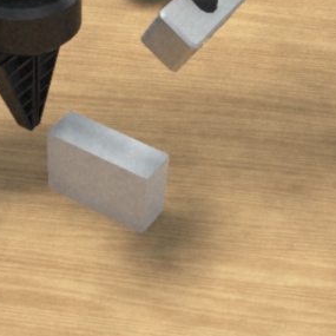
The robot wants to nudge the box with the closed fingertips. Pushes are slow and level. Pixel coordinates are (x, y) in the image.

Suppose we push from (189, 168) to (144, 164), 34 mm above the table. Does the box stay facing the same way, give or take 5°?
No
